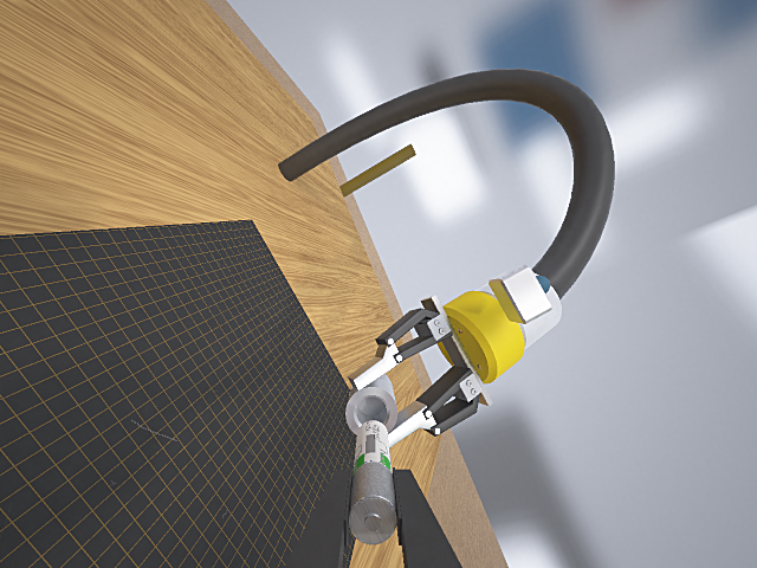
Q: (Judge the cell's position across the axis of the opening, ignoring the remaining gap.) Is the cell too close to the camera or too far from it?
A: Too far
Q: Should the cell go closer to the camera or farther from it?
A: Closer
